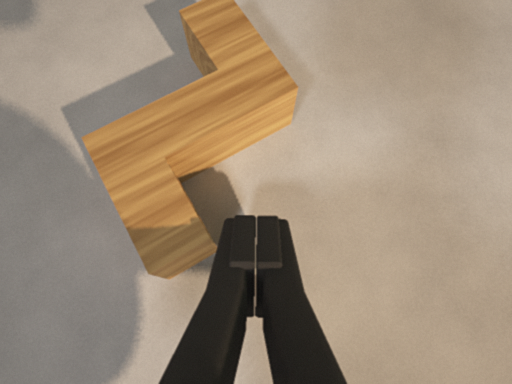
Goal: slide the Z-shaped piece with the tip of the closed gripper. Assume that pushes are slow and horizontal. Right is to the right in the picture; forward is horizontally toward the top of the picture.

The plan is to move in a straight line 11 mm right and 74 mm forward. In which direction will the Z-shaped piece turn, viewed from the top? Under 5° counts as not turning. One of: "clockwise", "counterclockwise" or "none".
counterclockwise

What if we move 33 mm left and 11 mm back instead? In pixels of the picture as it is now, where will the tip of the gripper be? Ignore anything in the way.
(152, 277)

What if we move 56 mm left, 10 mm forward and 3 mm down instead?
(93, 215)

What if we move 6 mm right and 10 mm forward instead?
(273, 212)
